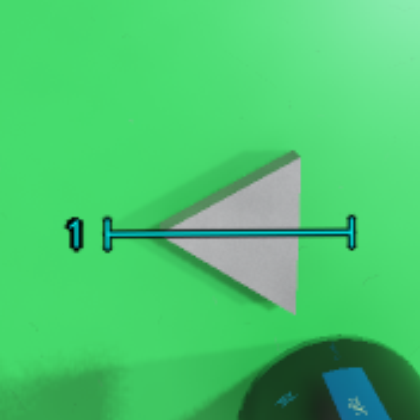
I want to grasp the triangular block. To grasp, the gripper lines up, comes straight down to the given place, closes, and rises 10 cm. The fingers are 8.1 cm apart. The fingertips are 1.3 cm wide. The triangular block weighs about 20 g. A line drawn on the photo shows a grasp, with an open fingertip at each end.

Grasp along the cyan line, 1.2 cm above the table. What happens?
It's held firmly, and lifts cleanly.
